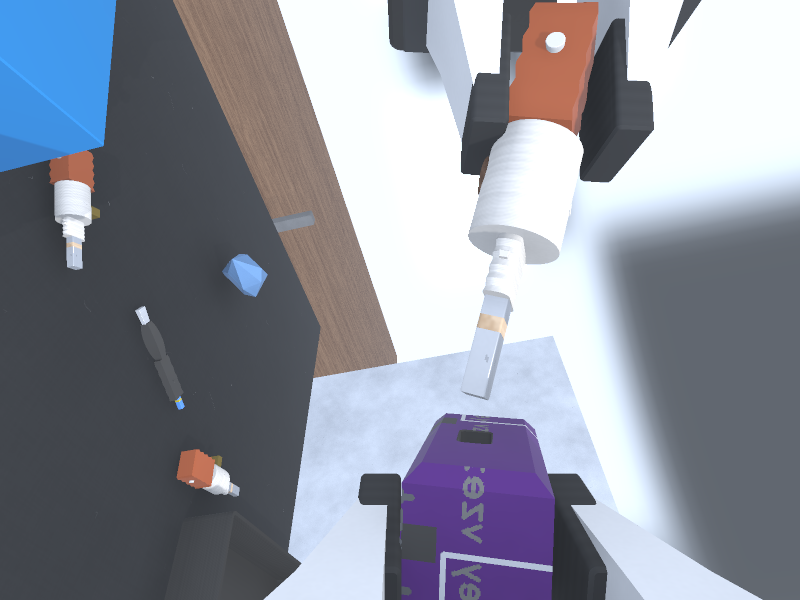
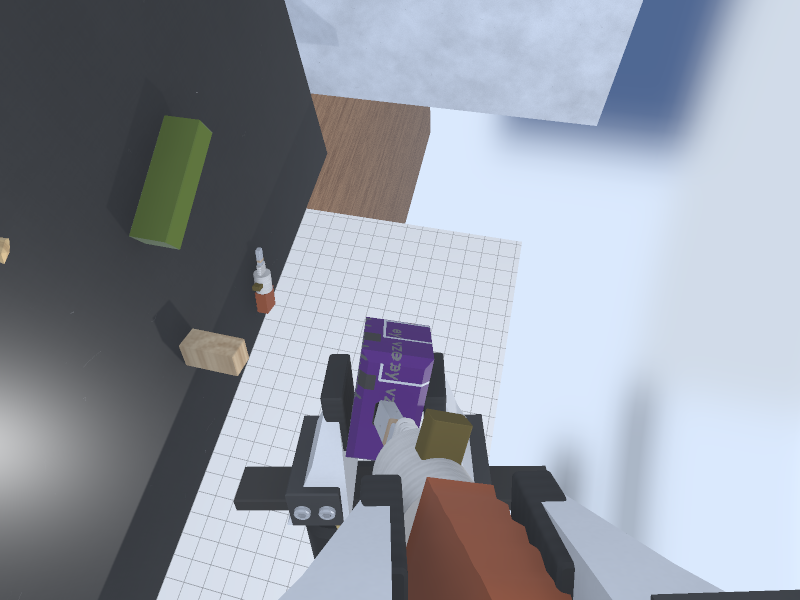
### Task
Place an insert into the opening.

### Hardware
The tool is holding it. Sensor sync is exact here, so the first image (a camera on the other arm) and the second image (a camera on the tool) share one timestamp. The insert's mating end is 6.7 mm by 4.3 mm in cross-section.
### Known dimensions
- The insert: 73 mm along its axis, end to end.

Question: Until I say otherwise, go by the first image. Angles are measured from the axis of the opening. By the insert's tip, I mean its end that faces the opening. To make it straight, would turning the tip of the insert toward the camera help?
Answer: No
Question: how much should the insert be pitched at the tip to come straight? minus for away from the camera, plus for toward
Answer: -13°
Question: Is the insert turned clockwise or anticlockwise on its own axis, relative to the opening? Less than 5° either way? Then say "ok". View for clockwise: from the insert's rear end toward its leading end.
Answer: Clockwise
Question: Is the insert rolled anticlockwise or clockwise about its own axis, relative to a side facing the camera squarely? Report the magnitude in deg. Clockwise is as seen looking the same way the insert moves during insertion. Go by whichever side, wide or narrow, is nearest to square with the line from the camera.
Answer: 9° clockwise
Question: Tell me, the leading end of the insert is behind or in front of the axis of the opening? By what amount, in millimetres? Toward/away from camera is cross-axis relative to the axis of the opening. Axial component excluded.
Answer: 5 mm behind
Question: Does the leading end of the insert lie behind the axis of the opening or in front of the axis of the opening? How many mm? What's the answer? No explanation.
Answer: 5 mm behind
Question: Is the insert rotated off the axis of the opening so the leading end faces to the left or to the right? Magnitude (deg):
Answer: 12° left
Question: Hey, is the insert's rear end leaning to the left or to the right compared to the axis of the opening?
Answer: Right
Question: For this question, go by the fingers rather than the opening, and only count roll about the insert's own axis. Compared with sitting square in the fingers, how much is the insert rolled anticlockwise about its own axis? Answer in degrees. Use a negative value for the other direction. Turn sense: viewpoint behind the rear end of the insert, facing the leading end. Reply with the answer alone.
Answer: -16
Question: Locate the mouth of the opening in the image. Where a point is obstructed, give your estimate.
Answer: [475, 436]
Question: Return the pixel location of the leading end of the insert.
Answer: [474, 395]
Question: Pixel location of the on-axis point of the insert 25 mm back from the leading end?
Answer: [508, 260]
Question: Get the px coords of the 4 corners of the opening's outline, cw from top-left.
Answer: [460, 429], [491, 432], [491, 444], [457, 441]
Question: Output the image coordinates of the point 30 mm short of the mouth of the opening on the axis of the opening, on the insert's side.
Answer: [481, 251]
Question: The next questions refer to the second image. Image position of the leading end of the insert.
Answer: [384, 412]
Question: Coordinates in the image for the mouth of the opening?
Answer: [383, 415]
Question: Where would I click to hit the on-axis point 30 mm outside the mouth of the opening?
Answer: [380, 499]
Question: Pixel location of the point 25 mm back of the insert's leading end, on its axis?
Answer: [409, 462]
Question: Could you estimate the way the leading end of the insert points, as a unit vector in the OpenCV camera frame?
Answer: [-0.24, -0.20, 0.95]
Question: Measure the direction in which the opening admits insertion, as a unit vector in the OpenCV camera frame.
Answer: [0.00, -0.40, 0.92]
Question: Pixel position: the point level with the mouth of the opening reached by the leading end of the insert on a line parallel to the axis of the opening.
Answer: [384, 399]
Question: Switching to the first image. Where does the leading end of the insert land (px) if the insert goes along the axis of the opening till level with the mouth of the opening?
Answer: [473, 429]
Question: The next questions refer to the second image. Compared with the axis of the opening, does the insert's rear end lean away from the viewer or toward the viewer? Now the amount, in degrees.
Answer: 12° toward
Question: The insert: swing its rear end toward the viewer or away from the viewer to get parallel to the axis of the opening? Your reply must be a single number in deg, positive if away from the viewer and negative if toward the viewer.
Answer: +12
